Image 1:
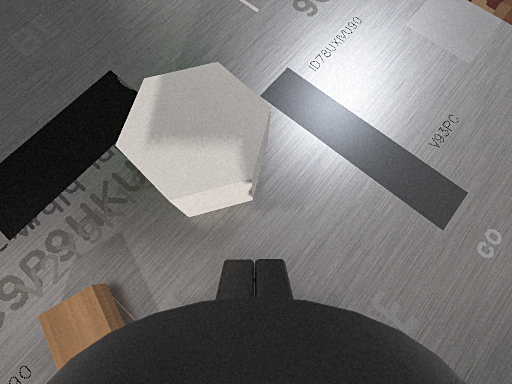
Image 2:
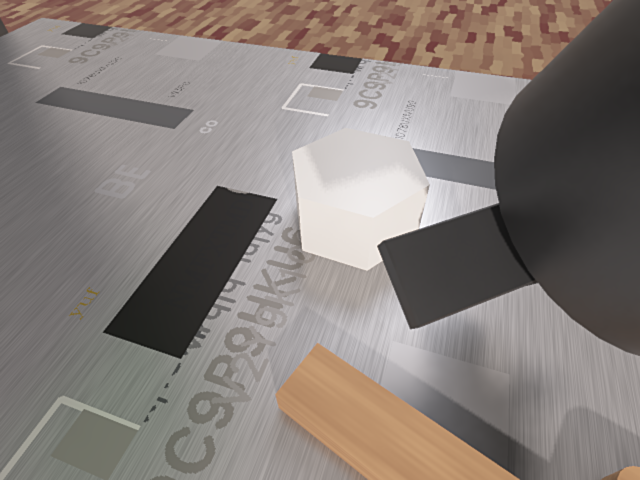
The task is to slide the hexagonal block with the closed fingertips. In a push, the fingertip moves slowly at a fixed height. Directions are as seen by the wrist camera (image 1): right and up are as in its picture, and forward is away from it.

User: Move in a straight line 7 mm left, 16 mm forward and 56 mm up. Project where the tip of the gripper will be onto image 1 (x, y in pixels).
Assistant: (239, 154)

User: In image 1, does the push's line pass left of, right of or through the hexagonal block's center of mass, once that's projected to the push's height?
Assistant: Right of it

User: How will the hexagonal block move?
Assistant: It slides, and turns counterclockwise by about 15° (seen from above).
